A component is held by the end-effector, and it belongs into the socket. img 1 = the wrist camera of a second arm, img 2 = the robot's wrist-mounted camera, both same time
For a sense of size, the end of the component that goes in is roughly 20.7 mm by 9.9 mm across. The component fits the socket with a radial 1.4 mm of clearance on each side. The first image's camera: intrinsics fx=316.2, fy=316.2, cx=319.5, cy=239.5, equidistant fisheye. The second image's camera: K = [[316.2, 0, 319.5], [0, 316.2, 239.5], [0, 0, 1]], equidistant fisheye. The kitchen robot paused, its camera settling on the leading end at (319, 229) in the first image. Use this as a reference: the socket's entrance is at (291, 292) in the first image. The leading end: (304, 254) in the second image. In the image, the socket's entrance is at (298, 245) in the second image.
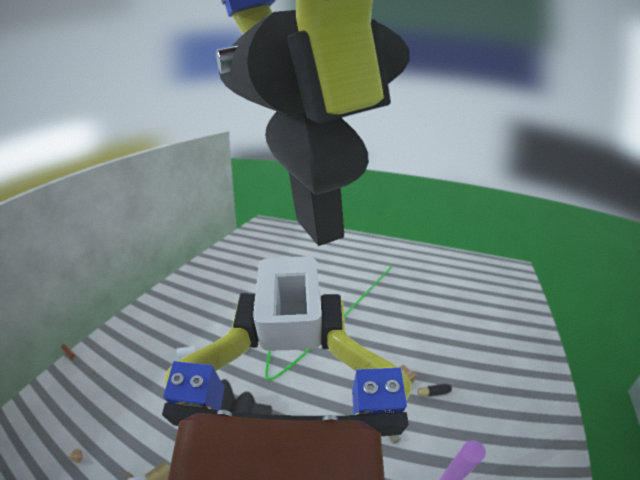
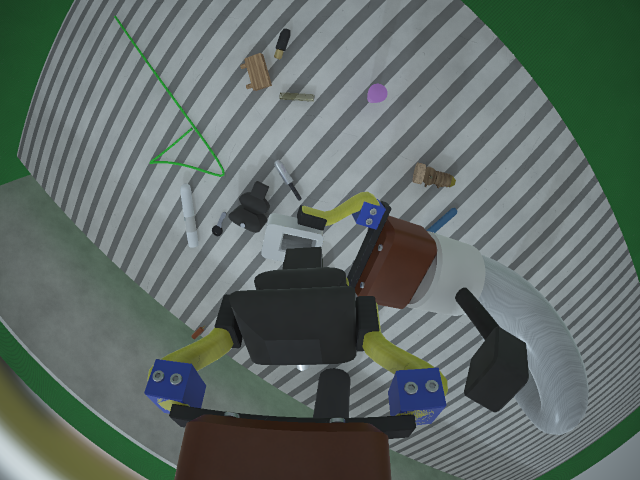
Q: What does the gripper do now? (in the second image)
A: Swing the component's back end 4° to the right and 5° toward the viewer, pivoting on its leading end. Twist it 20° clockwise, as seen from its back end. Move the component 4.2 mm to the left and 11.5 mm away from the viewer. Then guide it straight in.
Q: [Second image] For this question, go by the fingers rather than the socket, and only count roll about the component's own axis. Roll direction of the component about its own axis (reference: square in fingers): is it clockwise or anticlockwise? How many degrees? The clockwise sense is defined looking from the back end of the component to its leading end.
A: anticlockwise, 4°
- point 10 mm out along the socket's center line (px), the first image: (289, 275)
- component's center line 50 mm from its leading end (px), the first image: (301, 88)
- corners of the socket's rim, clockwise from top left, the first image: (277, 275), (305, 273), (307, 312), (275, 314)
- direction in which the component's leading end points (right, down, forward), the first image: [0.11, 0.83, 0.55]
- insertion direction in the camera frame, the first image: [0.00, 0.81, 0.59]
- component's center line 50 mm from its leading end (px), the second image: (298, 314)
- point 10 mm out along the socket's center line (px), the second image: (298, 252)
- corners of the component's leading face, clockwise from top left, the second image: (287, 248), (320, 246), (322, 259), (289, 261)
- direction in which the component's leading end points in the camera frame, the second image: [0.02, -0.53, 0.85]
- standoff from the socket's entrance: 32.9 mm
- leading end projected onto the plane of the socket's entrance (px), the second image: (304, 230)
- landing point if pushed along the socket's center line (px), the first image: (319, 293)
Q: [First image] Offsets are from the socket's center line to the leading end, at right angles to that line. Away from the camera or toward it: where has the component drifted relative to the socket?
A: Toward it
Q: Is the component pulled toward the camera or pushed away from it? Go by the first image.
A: pulled
